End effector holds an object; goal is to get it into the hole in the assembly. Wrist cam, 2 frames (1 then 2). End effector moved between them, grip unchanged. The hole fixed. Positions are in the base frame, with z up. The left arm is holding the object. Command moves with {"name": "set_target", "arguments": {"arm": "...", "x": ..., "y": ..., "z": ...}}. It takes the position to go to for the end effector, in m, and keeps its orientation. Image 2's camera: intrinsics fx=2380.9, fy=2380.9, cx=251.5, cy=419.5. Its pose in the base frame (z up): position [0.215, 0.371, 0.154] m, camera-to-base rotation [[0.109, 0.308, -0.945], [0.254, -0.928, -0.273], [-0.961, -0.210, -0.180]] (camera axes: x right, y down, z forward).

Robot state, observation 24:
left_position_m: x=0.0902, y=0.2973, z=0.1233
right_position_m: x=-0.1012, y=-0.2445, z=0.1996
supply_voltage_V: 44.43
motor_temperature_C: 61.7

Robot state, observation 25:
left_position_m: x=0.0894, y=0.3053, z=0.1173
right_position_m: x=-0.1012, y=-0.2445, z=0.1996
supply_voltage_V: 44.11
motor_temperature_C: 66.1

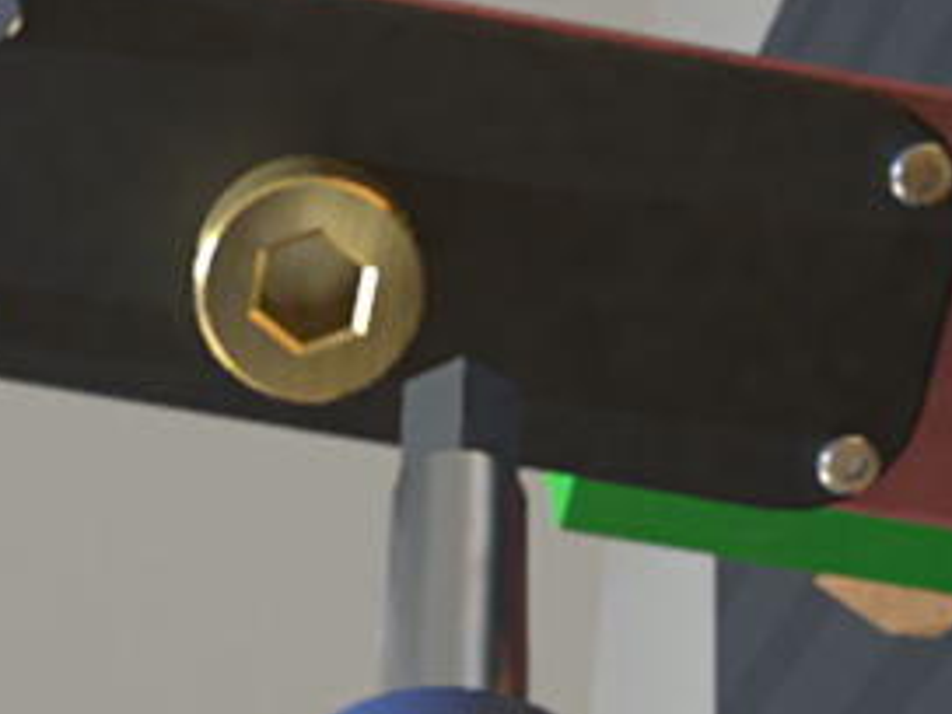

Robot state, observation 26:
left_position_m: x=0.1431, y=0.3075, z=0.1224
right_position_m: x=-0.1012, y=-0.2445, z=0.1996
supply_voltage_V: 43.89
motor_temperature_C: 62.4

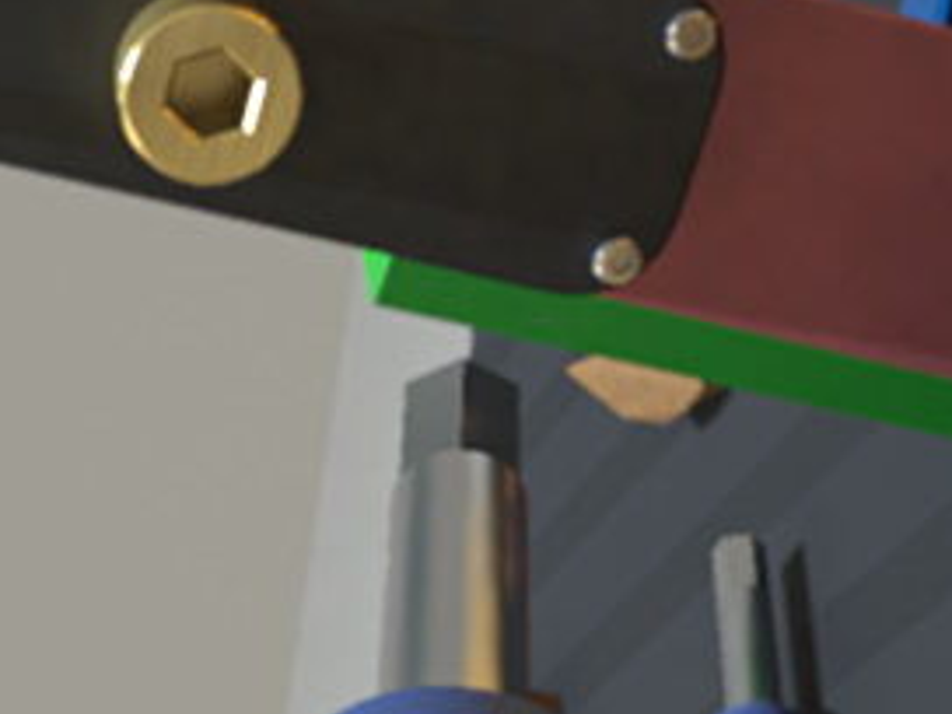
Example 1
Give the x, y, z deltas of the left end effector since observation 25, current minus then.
x=0.0537, y=0.0022, z=0.0051
